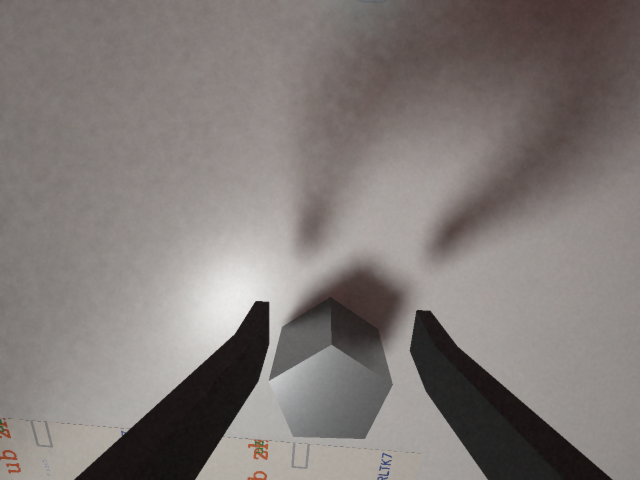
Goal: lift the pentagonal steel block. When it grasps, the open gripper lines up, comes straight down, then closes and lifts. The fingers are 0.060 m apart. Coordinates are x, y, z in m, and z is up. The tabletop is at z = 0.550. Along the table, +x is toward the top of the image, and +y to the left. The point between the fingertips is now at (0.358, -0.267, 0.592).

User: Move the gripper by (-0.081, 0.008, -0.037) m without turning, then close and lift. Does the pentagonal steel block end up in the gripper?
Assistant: No

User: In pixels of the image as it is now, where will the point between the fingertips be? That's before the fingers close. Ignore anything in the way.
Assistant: (323, 406)

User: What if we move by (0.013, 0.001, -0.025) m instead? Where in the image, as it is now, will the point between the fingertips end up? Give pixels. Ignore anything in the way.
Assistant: (337, 274)

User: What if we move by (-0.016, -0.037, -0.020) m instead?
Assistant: (414, 333)

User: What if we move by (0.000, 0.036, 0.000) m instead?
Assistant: (255, 326)

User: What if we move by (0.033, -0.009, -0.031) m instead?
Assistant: (359, 230)

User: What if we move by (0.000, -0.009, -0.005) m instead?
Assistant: (360, 320)

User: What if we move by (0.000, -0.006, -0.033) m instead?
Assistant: (349, 290)
